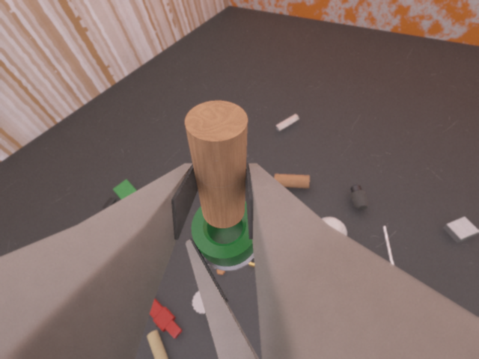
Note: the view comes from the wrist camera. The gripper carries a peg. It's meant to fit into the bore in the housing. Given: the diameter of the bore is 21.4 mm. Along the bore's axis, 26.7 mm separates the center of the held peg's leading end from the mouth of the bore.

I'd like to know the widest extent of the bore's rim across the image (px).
37 px
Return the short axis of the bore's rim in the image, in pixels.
34 px
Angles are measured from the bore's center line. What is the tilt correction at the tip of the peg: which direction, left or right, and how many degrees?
Right, 7°
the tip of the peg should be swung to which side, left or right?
right
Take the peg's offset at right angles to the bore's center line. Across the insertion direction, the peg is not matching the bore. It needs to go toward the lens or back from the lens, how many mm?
Back from the lens, 3.5 mm.
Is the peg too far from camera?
No
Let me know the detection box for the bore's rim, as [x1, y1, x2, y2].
[206, 208, 242, 242]
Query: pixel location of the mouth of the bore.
x=224, y=224
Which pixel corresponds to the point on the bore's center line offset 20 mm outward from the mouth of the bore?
x=219, y=210
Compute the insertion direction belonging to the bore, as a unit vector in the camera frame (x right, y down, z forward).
[0.08, 0.52, 0.85]
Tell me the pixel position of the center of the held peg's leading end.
x=223, y=209
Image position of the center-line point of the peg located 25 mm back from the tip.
x=221, y=177
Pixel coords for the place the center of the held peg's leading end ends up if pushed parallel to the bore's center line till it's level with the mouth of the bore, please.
x=229, y=229
